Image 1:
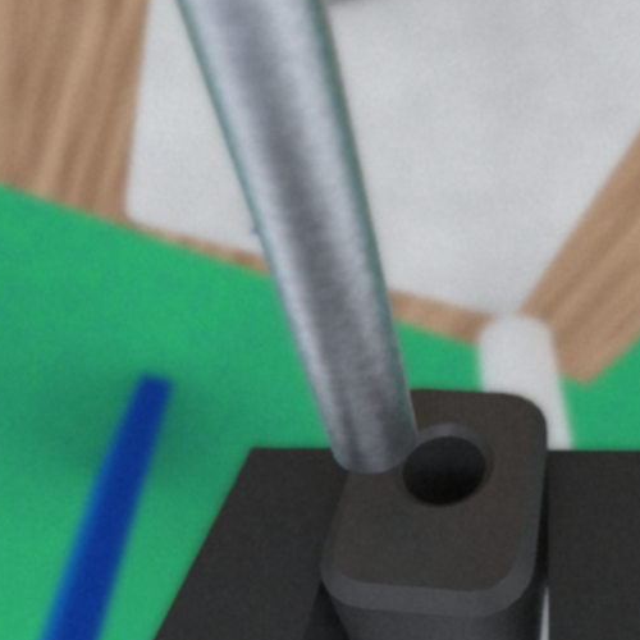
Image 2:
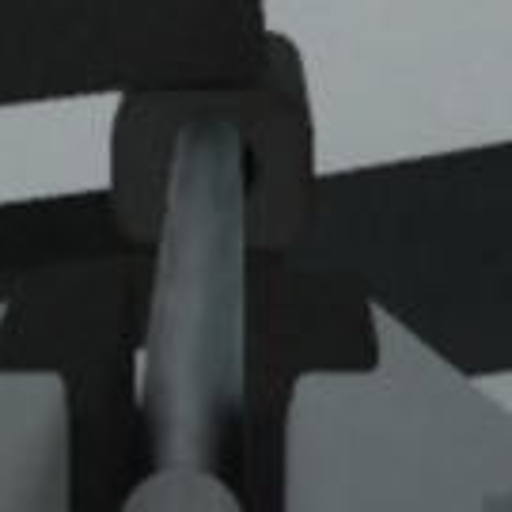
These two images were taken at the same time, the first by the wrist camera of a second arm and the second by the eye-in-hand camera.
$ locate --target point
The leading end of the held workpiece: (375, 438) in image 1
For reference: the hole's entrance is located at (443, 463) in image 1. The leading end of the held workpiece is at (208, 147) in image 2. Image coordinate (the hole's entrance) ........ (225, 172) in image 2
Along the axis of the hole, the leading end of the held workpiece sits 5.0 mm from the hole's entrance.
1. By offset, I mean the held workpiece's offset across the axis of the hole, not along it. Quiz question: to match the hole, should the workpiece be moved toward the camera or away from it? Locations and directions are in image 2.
Away from it
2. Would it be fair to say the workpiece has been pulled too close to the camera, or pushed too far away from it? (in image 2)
pulled
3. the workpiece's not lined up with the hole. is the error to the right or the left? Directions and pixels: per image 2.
to the left
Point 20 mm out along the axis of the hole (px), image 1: (411, 285)
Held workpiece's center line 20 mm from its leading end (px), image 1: (318, 234)
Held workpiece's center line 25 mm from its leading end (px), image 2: (200, 269)
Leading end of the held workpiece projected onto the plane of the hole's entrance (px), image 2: (210, 129)
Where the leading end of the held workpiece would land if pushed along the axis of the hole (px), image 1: (385, 474)
